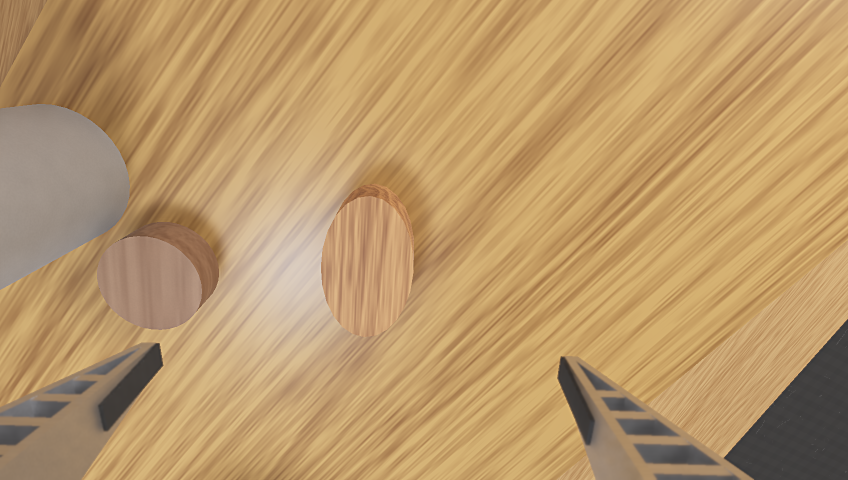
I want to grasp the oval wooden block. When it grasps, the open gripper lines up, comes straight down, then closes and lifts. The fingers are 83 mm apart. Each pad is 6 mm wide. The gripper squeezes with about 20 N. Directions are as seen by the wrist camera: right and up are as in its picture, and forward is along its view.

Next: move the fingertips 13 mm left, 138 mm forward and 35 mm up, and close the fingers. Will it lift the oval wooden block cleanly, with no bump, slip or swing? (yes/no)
yes

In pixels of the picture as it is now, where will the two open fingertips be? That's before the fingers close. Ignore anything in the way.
(286, 217) and (456, 224)
